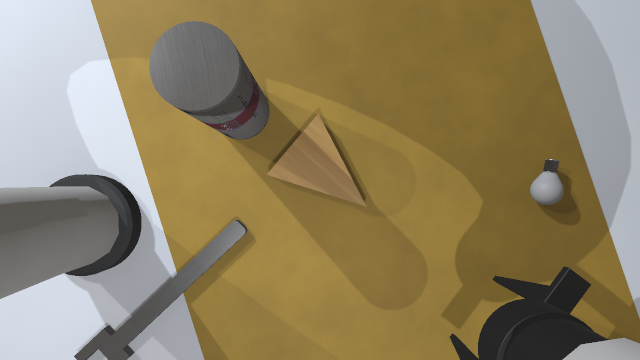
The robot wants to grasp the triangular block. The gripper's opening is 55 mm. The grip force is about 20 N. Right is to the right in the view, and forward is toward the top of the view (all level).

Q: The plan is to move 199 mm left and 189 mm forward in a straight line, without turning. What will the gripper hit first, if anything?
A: The can
